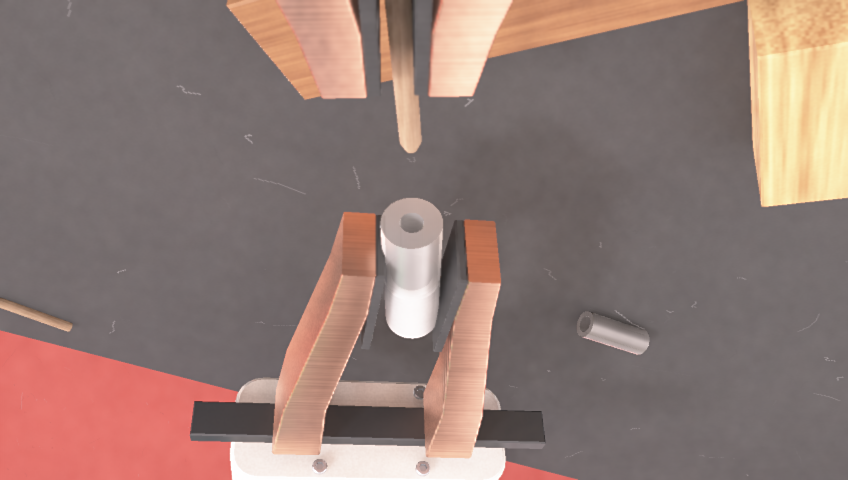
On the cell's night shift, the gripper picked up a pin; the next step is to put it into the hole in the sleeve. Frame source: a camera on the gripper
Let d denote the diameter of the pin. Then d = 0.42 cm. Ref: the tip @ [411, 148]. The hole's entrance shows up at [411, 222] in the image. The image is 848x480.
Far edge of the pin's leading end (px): [411, 143]
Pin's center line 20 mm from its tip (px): [405, 79]

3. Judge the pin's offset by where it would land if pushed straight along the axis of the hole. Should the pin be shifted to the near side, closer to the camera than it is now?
Yes

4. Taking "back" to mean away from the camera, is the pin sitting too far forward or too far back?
too far back

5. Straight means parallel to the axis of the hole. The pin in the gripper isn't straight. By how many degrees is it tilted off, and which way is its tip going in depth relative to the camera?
3°, tip away from the camera
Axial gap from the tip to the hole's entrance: 0.0241 m
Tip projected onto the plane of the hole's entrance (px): [411, 219]

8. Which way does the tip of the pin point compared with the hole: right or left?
Right

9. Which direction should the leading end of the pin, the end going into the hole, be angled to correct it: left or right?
left
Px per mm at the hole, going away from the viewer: 3.7
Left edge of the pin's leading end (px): [405, 148]
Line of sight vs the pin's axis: 37°
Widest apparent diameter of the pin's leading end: 12 px
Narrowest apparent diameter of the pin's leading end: 10 px
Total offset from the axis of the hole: 0.0009 m
